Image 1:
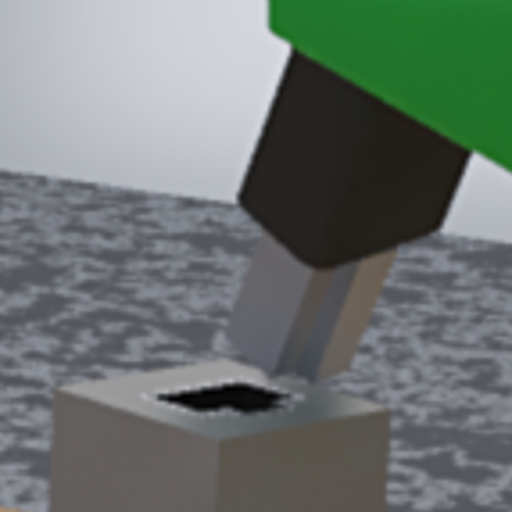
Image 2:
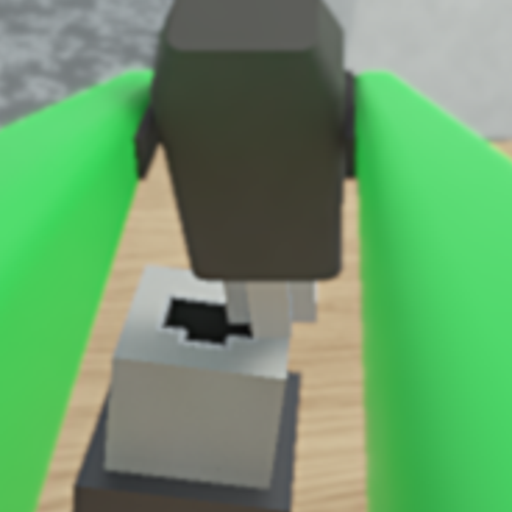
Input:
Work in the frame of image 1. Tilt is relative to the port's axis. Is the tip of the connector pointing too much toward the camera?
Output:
No
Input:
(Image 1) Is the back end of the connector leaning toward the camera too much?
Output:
Yes
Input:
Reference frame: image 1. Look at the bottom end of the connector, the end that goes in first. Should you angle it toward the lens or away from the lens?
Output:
toward
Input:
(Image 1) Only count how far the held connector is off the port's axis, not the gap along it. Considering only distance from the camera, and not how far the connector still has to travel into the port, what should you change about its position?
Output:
Move it closer to the camera
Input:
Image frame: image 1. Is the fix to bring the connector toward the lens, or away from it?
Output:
Toward the lens, 5.9 mm.
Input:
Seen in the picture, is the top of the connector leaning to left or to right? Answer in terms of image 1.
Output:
right
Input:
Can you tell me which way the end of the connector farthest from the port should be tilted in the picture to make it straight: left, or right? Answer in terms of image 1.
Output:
Left
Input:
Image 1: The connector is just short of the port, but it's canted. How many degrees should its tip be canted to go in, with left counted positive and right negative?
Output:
-14°
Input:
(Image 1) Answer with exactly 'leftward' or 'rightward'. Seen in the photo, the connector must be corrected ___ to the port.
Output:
leftward
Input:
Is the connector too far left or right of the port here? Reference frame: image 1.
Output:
right
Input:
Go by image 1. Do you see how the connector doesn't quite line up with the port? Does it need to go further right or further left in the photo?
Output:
It needs to go further left.
